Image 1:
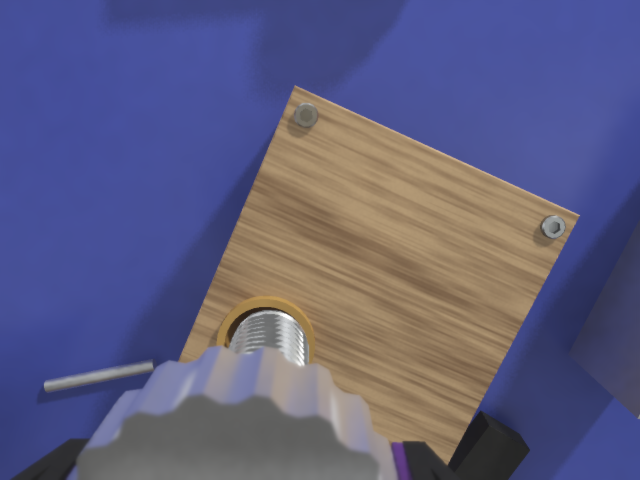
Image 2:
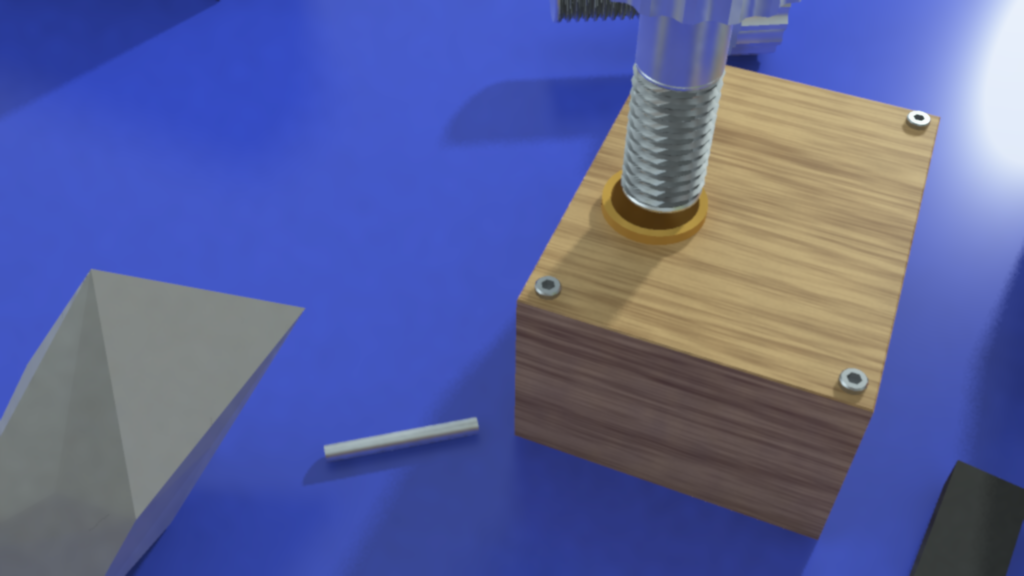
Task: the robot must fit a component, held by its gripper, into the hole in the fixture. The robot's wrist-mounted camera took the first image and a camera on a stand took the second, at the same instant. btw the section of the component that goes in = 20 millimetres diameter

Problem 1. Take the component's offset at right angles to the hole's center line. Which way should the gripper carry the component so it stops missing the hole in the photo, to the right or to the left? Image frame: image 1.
It should carry it to the left.

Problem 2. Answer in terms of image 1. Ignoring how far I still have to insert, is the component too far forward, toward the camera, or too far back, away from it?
It's too far forward.

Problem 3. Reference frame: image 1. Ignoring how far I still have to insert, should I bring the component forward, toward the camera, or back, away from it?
I should bring it back.

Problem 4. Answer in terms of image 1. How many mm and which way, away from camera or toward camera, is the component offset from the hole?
1.5 mm toward the camera.
